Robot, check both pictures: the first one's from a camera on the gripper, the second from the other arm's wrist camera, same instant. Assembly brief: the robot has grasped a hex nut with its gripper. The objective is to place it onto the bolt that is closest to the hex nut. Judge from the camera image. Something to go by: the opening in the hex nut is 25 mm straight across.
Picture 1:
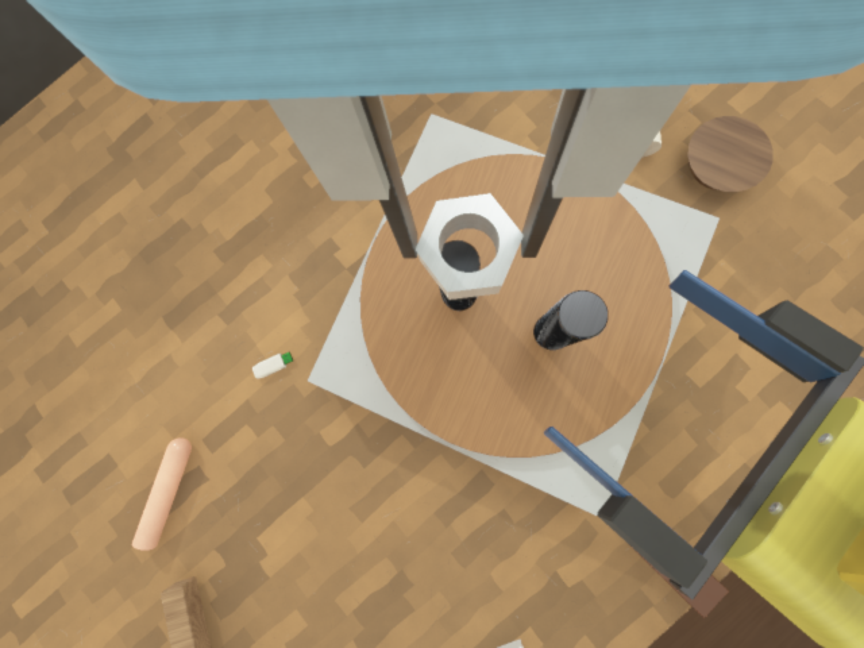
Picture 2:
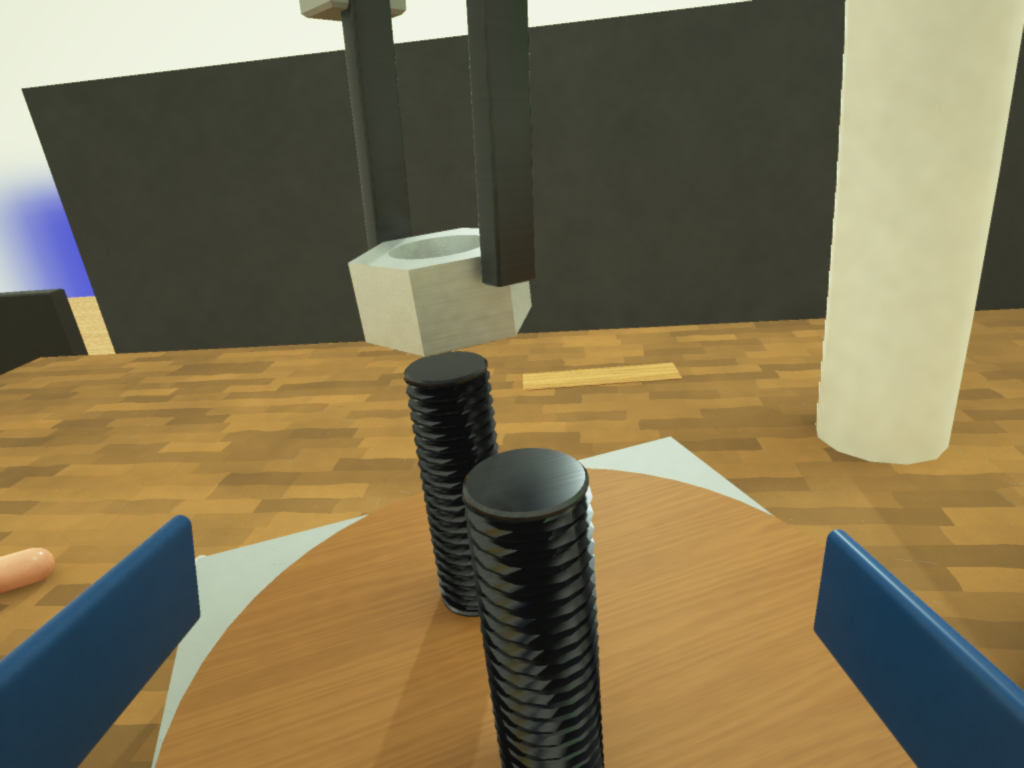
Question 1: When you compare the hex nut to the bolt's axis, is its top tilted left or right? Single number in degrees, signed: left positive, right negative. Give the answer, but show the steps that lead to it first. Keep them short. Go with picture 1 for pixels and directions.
Lower end at (468, 255)
20 mm back along its center line: (468, 242)
If it were straight, that would be at (468, 241)
The difference has a component of 0.0 px left
At about 2.45 px/mm, that's 0.0 / 2.45 = 0.0 mm
Its top leans asin(0.0 / 20) = 0° that way
So: 0

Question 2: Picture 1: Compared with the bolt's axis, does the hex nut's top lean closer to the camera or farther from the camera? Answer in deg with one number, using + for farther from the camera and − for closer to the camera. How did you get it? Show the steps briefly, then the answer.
If it were straight, the hex nut would be seen about 16° from end-on
It's seen about 14° from end-on
Its top leans 16 - 14 = 2° closer to the camera, so its lower end points farther from the camera
So: -2
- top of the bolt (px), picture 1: (456, 262)
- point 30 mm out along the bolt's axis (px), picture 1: (454, 242)
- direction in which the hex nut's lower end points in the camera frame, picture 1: [0.08, 0.09, 0.99]
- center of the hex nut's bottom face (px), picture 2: (451, 324)
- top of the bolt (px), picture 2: (445, 365)
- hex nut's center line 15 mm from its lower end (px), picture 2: (442, 267)
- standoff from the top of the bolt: 12.8 mm
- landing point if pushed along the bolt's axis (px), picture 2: (457, 370)
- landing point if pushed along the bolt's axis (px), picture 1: (468, 262)
